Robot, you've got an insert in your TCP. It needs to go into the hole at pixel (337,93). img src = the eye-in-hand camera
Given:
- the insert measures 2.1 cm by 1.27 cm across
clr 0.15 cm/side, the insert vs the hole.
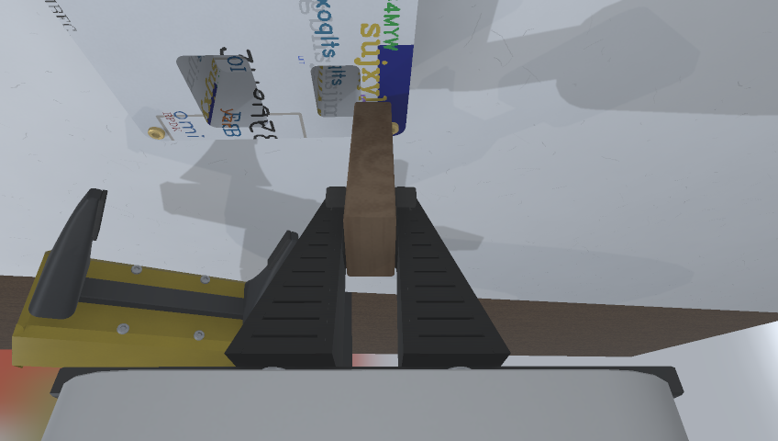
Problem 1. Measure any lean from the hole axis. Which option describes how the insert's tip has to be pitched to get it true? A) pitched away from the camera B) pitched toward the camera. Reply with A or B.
B
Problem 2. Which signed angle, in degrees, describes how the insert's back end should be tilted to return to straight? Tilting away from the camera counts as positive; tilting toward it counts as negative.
+22°
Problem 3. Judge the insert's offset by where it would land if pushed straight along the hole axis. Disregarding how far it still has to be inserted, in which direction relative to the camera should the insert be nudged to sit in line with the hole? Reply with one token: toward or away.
toward
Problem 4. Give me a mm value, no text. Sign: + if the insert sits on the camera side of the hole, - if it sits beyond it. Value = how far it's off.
-13.5
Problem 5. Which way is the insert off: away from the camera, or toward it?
away
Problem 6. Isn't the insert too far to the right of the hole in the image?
Yes
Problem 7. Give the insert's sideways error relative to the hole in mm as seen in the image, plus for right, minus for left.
+12.1 mm
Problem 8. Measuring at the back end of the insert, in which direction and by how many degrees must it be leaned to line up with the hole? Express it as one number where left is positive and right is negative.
-3°
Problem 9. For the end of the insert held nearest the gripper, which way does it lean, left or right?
left
